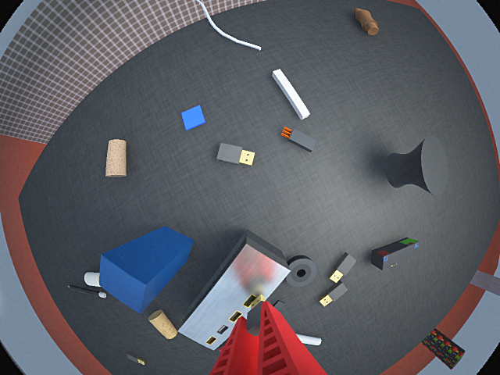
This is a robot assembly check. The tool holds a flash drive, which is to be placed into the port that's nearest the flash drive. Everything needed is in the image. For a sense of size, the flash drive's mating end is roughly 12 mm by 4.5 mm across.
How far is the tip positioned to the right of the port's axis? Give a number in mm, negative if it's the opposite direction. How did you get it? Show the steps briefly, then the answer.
Tip at (257, 300), port at (249, 301)
Gap along the axis ≈ 2.6 mm
Pushed straight in, it lands at (257, 298)
Its miss has a component of 7.8 px to the right
Scale that way ≈ 1.28 px/mm
Offset = 7.8 / 1.28 = 6.1 mm
Final answer: 6.1
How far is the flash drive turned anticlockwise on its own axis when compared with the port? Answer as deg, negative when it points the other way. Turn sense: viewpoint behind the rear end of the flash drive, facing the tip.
-6
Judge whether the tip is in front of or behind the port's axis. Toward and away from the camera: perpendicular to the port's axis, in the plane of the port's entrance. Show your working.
Tip at (257, 300), port at (249, 301)
Gap along the axis ≈ 2.6 mm
Pushed straight in, it lands at (257, 298)
Its miss has a component of 2.5 px toward the viewer
Scale that way ≈ 0.98 px/mm
Offset = 2.5 / 0.98 = 2.6 mm
Final answer: in front
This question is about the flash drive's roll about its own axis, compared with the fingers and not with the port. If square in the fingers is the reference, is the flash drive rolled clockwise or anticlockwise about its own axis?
anticlockwise
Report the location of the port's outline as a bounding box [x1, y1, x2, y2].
[243, 294, 256, 307]
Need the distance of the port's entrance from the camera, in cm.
15.3 cm
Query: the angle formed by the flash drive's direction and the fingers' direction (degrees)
0 deg
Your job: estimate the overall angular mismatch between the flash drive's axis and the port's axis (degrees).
0 deg
